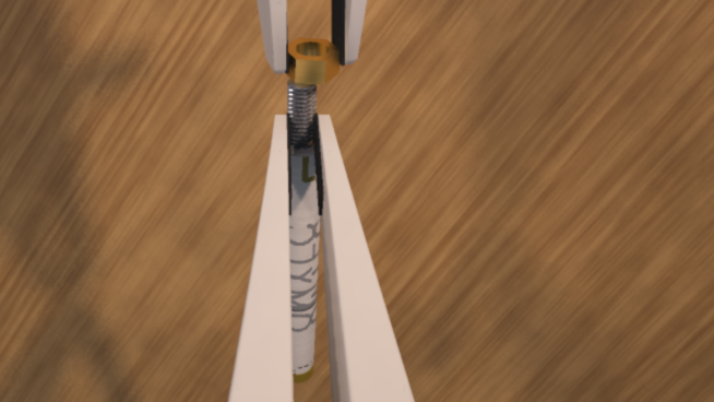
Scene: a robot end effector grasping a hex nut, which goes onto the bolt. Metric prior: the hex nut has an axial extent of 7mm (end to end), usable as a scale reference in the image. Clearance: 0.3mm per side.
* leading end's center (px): (310, 72)
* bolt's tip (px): (302, 81)
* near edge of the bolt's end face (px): (301, 88)
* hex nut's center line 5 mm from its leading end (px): (311, 55)
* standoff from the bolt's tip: 2.2 mm
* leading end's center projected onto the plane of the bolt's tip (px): (310, 80)
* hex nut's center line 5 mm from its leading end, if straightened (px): (310, 55)
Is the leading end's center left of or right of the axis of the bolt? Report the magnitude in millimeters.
right, 2.0 mm
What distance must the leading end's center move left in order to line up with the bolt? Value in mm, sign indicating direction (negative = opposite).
2.0
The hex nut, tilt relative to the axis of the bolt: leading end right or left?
left
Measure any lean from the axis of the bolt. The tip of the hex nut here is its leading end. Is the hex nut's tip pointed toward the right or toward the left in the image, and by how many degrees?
Toward the left, 2°
